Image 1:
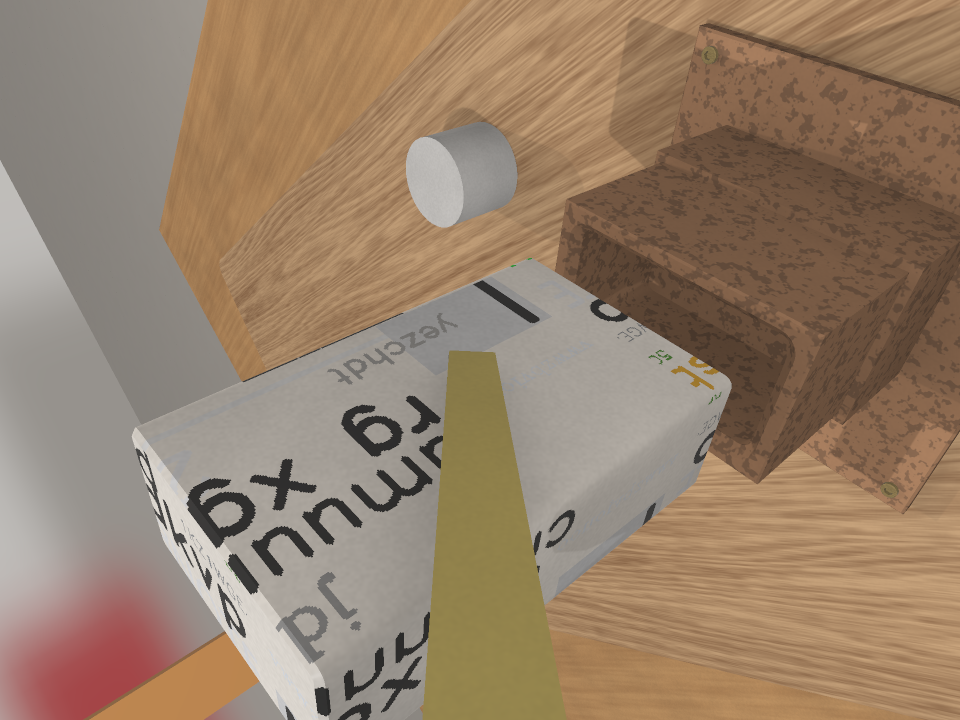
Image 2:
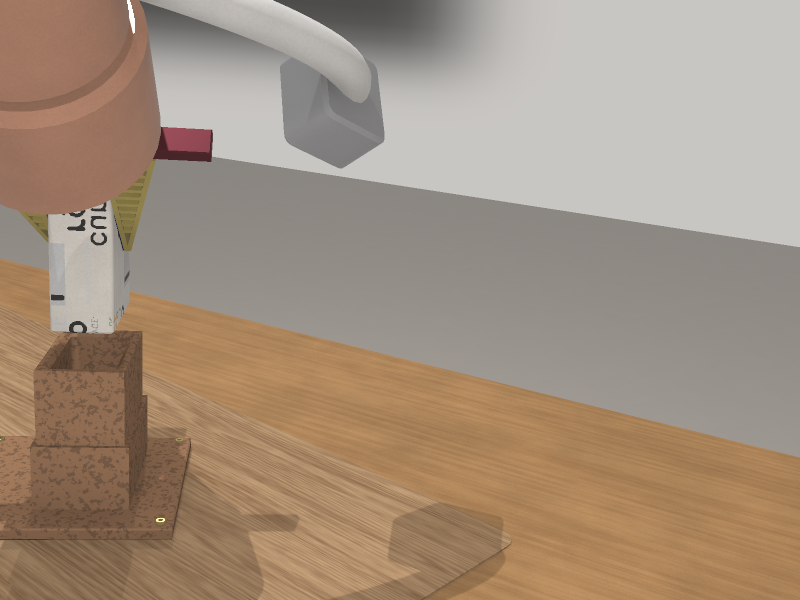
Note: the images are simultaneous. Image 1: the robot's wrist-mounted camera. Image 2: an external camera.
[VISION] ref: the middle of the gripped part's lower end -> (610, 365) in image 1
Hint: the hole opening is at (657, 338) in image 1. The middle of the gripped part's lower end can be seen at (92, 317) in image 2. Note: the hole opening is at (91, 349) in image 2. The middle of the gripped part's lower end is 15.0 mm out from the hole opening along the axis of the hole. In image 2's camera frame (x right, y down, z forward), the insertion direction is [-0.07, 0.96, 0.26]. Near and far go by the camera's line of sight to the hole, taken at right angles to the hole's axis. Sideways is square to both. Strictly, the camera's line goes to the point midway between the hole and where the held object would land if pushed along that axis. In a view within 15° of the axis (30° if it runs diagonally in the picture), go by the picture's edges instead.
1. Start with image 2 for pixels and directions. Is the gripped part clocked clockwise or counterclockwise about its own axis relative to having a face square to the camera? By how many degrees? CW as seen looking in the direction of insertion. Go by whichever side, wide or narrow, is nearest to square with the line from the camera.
Clockwise, 10 degrees
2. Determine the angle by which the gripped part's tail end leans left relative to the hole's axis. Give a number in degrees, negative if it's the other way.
0
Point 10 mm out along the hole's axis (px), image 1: (626, 357)
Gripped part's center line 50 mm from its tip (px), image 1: (398, 491)
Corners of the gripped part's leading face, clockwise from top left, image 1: (532, 259), (731, 379), (693, 479), (519, 354)
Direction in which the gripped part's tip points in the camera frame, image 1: [0.74, -0.38, 0.56]
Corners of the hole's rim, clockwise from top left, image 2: (71, 332), (130, 333), (114, 368), (47, 367)
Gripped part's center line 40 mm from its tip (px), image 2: (91, 228)
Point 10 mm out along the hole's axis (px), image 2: (91, 327)
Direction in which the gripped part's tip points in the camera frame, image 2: [-0.07, 0.96, 0.27]
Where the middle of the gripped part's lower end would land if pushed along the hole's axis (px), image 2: (92, 349)
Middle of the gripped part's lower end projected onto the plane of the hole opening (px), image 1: (658, 336)
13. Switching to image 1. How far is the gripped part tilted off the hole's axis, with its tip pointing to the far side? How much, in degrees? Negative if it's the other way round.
0
